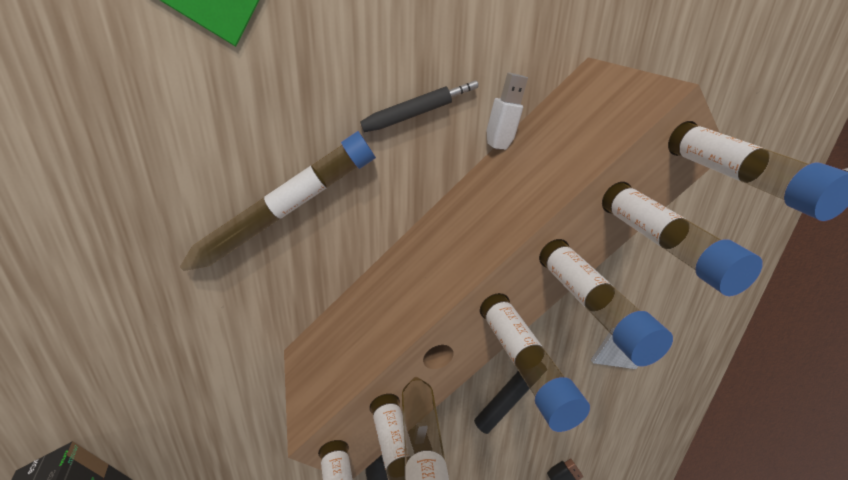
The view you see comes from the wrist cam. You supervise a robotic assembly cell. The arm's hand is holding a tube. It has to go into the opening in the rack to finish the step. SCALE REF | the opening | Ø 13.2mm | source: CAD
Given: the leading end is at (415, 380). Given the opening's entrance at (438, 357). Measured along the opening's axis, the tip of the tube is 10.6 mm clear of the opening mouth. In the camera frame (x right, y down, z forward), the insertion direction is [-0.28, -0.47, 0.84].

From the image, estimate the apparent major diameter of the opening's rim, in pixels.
32

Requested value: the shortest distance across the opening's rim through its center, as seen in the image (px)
22

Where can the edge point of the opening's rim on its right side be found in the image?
(453, 350)

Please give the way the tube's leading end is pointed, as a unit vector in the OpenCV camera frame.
[-0.07, -0.21, 0.98]

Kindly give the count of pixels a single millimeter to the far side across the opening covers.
1.7

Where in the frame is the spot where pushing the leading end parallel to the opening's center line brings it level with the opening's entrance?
(408, 360)

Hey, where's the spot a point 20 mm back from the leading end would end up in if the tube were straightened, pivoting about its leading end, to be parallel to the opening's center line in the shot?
(431, 422)

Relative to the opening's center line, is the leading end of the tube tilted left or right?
right

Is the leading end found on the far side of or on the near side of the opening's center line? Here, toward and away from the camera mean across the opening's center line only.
near side

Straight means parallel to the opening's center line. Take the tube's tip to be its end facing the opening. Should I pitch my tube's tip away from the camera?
No.

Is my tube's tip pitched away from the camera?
Yes.
